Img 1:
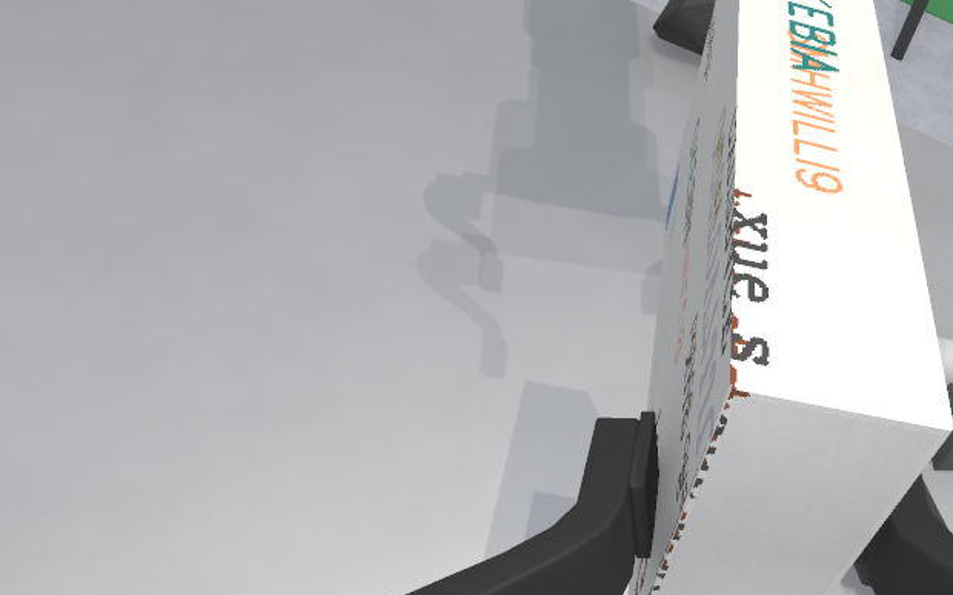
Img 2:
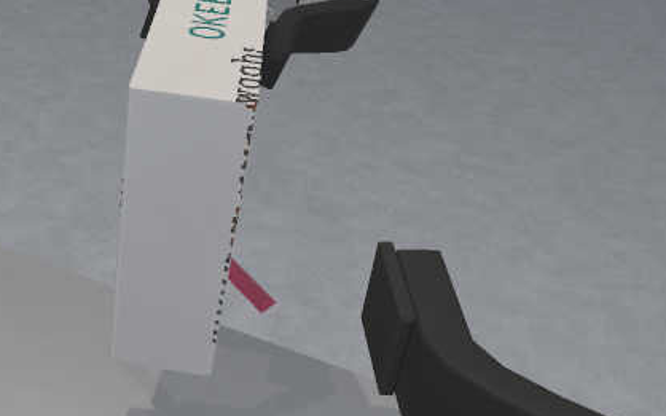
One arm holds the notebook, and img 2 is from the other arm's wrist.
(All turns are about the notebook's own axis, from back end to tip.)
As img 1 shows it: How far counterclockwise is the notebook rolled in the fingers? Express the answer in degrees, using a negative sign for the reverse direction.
-15
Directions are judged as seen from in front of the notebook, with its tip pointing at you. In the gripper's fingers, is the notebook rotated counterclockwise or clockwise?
counterclockwise
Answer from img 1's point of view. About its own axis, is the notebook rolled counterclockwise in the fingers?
no
